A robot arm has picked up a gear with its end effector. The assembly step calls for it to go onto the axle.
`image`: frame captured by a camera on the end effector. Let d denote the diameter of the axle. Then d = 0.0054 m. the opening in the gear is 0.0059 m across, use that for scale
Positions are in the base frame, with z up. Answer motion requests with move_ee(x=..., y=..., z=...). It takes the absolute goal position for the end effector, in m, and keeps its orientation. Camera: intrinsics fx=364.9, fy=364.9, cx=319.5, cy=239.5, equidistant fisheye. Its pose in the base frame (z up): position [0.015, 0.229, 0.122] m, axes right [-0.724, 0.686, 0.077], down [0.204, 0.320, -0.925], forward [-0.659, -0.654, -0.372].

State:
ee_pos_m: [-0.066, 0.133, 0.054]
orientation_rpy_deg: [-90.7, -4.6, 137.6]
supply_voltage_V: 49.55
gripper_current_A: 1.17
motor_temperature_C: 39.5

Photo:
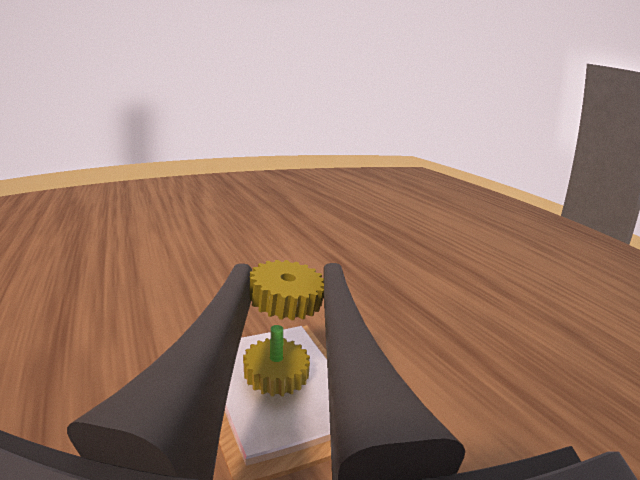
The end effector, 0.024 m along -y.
move_ee(x=-0.066, y=0.109, z=0.054)
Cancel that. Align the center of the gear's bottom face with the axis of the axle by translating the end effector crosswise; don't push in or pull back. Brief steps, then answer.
Now at [-0.066, 0.133, 0.054]
Move by [0.003, -0.001, 0.000]
x: -0.066 + 0.003 = -0.063
y: 0.133 - 0.001 = 0.132
z: 0.054 + 0.000 = 0.054
Answer: move_ee(x=-0.063, y=0.132, z=0.054)
